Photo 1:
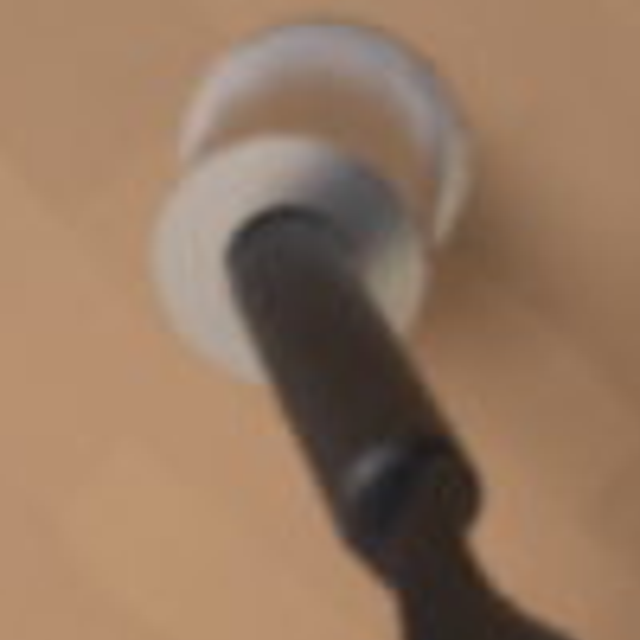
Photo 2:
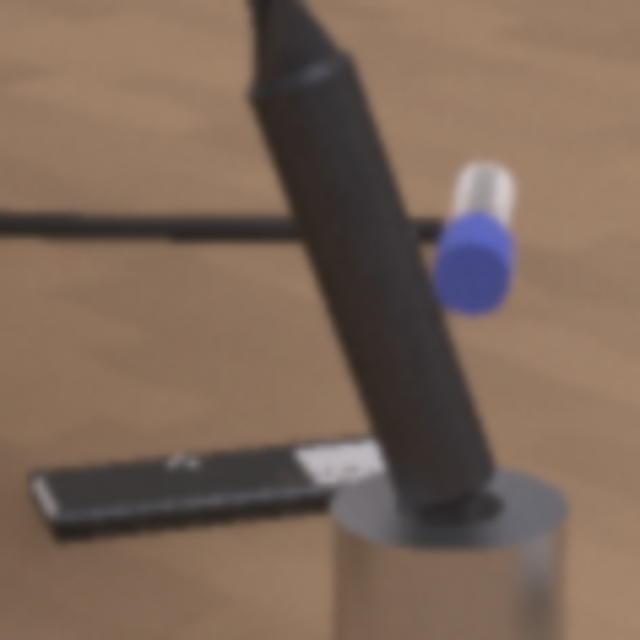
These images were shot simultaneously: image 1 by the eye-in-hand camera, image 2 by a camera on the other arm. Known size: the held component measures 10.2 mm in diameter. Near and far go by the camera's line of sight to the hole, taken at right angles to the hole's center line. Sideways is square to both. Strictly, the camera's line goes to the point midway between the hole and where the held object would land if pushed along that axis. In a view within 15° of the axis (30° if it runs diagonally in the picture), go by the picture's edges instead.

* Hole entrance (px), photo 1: (288, 265)
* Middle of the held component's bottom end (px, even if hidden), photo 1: (286, 270)
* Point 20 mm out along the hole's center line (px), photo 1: (253, 369)
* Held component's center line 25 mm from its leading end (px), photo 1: (353, 399)
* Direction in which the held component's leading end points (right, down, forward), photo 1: [-0.34, -0.50, 0.79]
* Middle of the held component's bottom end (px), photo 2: (450, 491)
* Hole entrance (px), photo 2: (450, 505)
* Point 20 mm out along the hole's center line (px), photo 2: (450, 303)
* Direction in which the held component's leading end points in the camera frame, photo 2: [0.30, 0.84, 0.46]
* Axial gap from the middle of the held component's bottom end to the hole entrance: 1 mm
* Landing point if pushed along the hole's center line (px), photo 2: (450, 506)
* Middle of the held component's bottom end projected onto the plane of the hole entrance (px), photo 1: (288, 263)
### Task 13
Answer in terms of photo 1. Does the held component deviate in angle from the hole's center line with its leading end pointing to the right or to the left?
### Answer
Left
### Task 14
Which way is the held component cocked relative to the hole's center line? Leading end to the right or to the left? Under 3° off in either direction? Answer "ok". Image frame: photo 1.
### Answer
Left
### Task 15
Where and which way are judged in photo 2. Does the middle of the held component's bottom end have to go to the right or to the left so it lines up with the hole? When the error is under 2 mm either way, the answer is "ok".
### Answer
ok
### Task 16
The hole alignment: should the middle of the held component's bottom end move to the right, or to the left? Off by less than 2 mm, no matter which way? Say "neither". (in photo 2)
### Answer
neither
